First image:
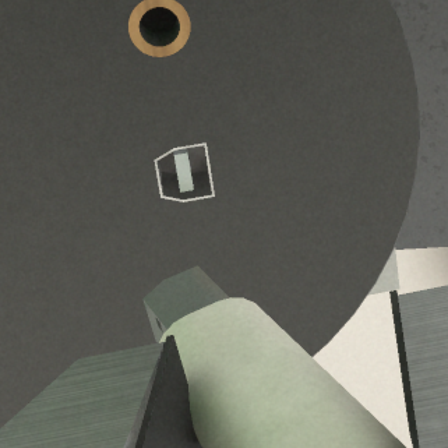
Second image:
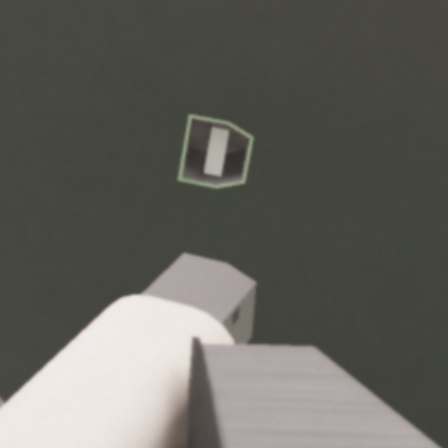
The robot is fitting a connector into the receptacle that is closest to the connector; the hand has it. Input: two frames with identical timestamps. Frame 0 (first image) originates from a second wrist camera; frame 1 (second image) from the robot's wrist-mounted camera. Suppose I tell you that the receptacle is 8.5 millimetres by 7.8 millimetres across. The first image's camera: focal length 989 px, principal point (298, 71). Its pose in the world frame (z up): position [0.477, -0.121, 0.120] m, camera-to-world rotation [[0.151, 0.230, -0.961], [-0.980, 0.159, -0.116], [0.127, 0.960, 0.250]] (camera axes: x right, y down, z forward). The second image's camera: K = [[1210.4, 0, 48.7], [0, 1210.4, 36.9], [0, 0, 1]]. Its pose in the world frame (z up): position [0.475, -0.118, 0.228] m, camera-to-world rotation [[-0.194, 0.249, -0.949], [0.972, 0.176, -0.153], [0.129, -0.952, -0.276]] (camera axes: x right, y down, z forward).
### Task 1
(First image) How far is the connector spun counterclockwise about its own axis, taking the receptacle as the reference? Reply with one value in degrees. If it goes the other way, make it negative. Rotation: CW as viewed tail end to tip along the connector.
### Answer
6

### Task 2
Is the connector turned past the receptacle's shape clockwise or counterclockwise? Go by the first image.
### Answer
counterclockwise

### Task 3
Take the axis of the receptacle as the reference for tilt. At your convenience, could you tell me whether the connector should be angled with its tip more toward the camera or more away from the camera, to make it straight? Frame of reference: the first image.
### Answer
Toward

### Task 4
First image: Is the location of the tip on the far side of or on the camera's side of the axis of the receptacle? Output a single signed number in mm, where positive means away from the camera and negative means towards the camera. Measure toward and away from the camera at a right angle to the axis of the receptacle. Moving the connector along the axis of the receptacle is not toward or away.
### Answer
1

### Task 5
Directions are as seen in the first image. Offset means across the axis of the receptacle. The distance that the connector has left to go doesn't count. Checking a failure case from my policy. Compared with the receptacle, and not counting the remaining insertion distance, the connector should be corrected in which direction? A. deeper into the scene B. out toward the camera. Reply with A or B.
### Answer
B

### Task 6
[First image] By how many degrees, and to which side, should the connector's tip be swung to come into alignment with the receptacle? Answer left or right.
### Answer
17 degrees, right

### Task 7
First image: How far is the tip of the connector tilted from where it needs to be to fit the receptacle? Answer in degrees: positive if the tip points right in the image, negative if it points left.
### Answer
-17°

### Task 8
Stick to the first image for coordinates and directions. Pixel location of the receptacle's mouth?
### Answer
(184, 174)

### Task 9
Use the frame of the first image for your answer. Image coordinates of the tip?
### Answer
(177, 306)

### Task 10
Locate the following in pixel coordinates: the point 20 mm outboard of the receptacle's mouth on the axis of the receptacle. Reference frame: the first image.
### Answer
(189, 221)

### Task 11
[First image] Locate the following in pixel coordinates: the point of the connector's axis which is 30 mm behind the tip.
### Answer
(280, 427)

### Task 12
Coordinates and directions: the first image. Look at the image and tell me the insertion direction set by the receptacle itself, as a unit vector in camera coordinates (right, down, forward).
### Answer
[-0.15, -0.23, 0.96]

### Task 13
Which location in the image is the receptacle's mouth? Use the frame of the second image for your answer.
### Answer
(216, 153)

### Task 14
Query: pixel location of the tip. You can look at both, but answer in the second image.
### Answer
(218, 299)

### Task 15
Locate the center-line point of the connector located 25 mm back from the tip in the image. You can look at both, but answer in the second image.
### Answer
(106, 424)

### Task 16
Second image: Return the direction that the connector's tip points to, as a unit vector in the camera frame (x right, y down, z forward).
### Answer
[0.47, -0.21, 0.86]

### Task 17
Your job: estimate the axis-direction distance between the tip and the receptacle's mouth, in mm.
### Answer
43 mm

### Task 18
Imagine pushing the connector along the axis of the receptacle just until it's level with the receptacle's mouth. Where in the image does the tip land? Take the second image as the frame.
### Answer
(238, 149)

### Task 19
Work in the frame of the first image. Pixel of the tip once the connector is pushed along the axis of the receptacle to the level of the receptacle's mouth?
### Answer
(168, 184)
